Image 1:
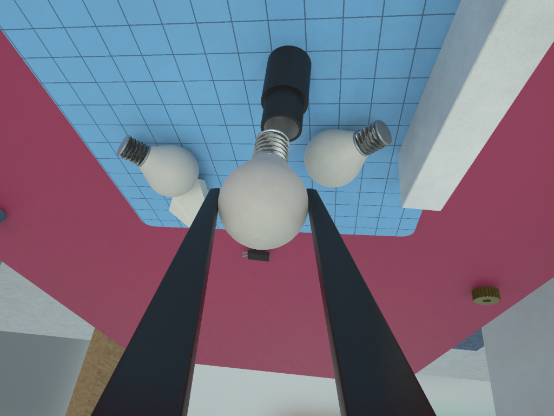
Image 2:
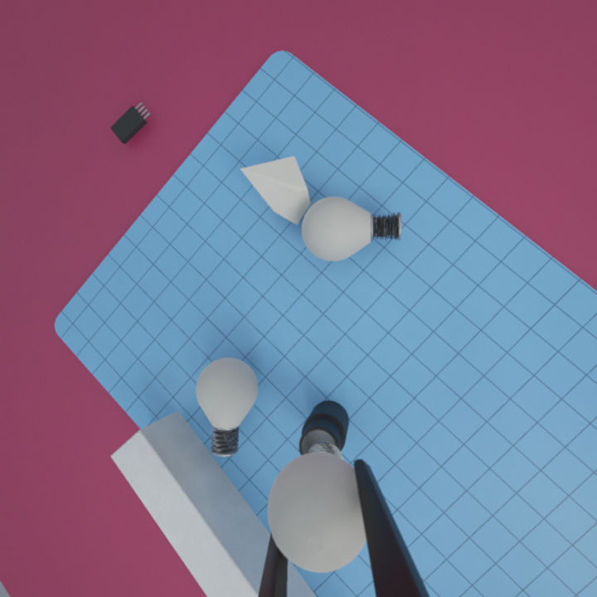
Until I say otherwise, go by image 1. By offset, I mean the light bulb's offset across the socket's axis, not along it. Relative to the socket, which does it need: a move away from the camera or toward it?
away
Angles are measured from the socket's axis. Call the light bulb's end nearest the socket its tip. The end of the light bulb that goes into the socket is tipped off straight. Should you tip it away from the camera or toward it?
toward
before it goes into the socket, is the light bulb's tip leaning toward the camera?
no
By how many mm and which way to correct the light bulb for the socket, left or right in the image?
3.3 mm right
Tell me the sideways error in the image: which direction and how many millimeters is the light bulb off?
Left, 3.3 mm
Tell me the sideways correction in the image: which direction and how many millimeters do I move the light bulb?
Right, 3.3 mm
